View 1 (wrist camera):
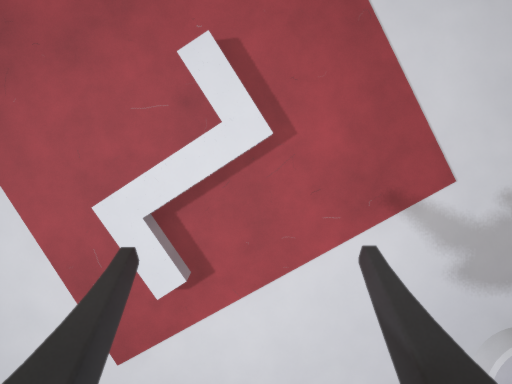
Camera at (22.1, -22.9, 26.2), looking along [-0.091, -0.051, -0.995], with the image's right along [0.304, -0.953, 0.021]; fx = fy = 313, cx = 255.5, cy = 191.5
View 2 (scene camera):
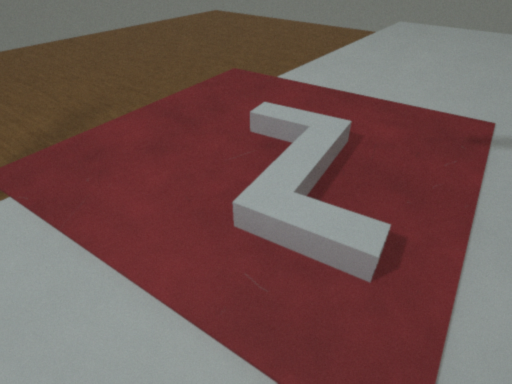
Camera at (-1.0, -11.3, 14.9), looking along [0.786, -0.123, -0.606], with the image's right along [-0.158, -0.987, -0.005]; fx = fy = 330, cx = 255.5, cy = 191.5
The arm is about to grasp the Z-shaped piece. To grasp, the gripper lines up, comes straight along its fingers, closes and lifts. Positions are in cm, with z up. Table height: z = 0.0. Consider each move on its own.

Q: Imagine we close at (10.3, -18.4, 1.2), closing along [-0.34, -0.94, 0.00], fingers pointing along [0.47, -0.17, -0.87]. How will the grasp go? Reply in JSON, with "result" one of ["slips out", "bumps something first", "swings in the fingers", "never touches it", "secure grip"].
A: {"result": "slips out"}

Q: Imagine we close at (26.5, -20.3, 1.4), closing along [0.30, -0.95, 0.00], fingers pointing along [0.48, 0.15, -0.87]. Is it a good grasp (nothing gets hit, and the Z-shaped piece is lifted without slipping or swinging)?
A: No.

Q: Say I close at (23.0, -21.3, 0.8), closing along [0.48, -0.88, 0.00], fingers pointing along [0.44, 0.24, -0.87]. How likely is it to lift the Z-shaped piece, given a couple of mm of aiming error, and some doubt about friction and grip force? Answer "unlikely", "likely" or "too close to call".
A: unlikely
